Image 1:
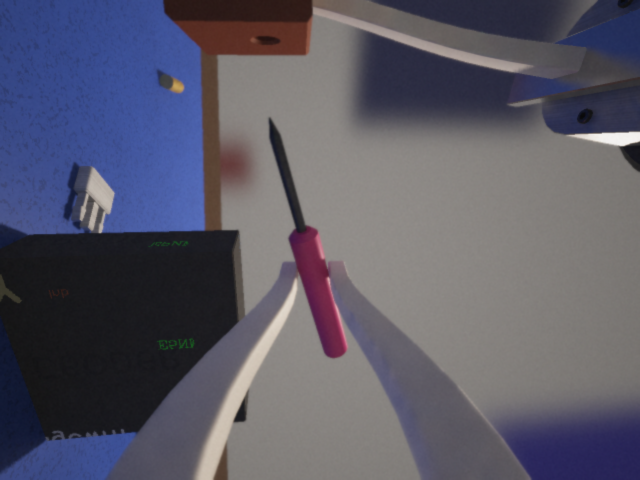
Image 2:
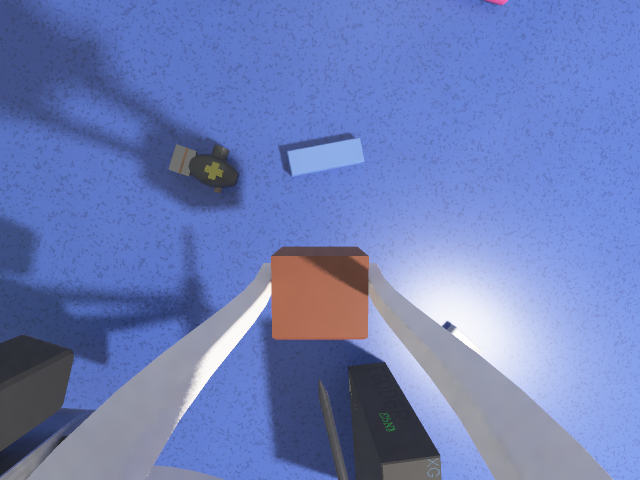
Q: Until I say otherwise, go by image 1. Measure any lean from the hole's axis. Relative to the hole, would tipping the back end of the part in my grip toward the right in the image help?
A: No
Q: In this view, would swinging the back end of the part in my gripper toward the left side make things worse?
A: No
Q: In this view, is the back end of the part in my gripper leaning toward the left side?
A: No
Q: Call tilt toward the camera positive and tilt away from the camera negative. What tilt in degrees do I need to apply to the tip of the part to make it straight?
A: -13°
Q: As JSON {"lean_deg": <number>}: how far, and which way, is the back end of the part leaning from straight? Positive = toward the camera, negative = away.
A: {"lean_deg": -13}
